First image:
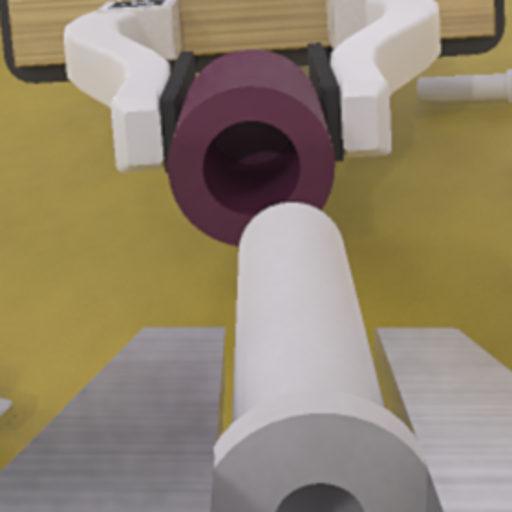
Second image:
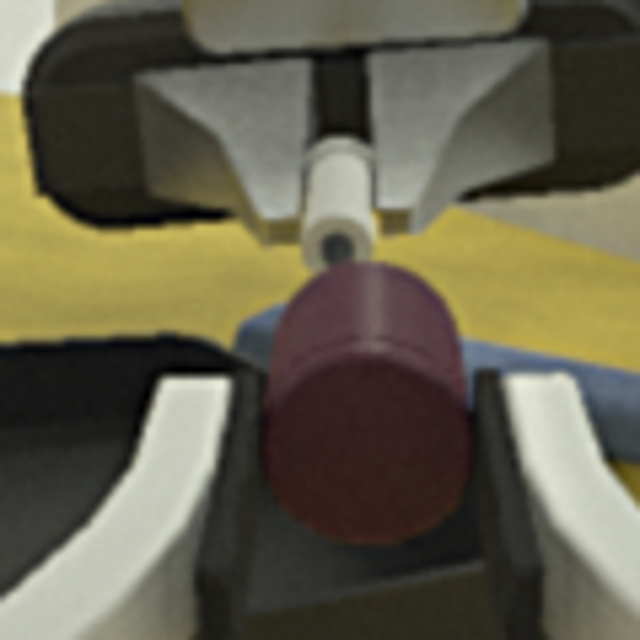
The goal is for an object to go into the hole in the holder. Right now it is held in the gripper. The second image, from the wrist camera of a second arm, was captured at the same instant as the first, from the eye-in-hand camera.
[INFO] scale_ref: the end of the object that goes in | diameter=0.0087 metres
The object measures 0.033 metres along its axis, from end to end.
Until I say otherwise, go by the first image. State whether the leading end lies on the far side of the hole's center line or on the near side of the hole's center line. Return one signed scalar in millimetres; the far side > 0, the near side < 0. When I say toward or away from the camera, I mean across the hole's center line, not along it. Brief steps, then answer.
The first image: leading end at (291, 253), hole at (251, 168)
The second image: leading end at (337, 250), hole at (367, 347)
Let g be the gap along the axis, d the offset away from the first image's camera, and s the offset to the right in the first image
s ≈ 3.5 mm
In the first image it looks 6.9 mm out along the axis: 0.3 g + 0.95 d - 0.05 s = 6.9
In the second image it looks 11.8 mm out along the axis: 0.38 g - 0.92 d - 0.02 s = 11.8
Solving: g = 27.9 mm, d = -1.4 mm
Answer: -1.4
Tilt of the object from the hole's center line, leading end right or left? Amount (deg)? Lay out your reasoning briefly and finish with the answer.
Leading end at (291, 253)
30 mm back along its center line: (315, 484)
If it were straight, that would be at (314, 482)
The difference has a component of 0.9 px right
At about 19.63 px/mm, that's 0.9 / 19.63 = 0.0 mm
Its back end leans asin(0.0 / 30) = 0° that way
Answer: 0°
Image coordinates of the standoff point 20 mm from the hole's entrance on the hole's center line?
(250, 233)
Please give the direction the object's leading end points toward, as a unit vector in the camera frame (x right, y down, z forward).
[-0.02, -0.16, 0.99]
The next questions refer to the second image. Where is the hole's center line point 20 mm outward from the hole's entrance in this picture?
(366, 281)
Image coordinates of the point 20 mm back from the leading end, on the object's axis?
(339, 203)
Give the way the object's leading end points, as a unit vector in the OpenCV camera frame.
[0.01, 0.36, -0.93]
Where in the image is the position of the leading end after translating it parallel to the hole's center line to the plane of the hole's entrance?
(332, 337)
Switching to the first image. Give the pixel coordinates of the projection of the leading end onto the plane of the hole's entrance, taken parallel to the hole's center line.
(281, 155)
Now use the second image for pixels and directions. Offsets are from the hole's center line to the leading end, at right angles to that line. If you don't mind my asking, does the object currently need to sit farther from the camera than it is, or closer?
farther
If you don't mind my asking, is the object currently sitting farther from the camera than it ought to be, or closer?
closer
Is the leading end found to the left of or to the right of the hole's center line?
left
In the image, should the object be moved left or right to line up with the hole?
Right
